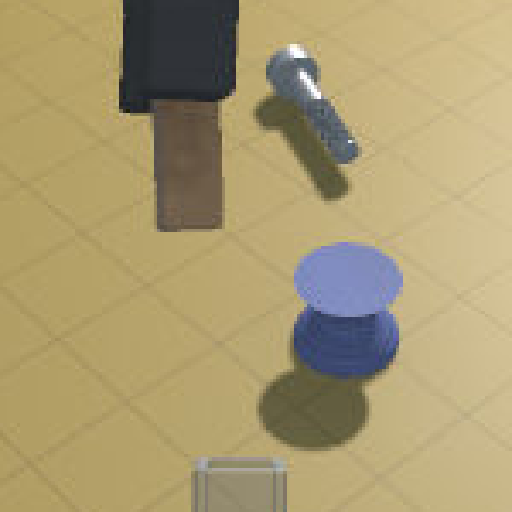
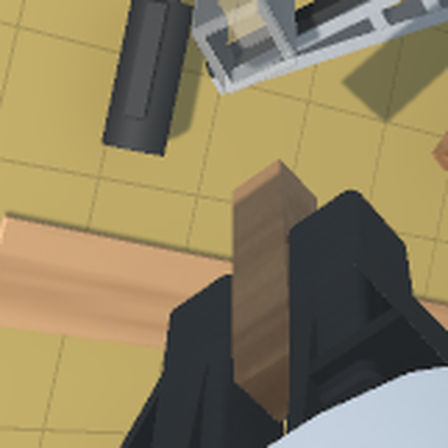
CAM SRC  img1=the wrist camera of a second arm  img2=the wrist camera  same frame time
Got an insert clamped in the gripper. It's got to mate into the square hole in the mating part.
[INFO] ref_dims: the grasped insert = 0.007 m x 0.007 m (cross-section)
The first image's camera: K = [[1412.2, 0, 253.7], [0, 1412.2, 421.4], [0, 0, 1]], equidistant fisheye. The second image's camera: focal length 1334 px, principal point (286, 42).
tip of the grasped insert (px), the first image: (189, 230)
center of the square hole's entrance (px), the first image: (240, 463)
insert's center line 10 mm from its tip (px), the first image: (186, 146)
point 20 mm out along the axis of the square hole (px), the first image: (241, 296)
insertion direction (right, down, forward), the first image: [-0.01, 0.99, 0.10]
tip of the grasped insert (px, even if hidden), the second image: (274, 192)
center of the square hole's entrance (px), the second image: (245, 48)
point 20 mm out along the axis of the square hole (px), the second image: (243, 120)
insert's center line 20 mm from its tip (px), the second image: (280, 301)
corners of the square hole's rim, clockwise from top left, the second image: (204, 36), (257, 11), (285, 60), (232, 84)
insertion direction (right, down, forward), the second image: [-0.02, -0.43, 0.90]
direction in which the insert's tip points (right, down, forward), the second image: [-0.04, -0.46, 0.89]
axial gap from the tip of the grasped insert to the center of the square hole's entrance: 28 mm
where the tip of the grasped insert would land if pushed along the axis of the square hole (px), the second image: (272, 82)
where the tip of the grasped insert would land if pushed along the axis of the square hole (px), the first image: (188, 463)
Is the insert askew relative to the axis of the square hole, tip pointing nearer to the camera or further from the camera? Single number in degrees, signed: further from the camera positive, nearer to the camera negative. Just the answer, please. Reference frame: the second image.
-2
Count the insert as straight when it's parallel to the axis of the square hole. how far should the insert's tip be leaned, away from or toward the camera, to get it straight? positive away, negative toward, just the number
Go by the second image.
+2°
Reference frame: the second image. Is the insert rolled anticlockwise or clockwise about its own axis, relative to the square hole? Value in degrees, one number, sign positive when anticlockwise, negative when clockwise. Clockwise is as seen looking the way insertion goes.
12
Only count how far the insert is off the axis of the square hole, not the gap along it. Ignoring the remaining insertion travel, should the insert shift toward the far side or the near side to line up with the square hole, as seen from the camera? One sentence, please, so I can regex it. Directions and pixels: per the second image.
It should shift toward the near side.
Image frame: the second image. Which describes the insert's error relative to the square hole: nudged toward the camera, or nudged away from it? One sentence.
It's nudged away from the camera.
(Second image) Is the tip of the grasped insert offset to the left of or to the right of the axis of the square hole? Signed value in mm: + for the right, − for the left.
4
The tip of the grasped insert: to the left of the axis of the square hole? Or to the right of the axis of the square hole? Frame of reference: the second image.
right
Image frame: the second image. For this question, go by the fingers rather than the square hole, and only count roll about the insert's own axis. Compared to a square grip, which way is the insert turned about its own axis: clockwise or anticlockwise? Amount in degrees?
0 degrees
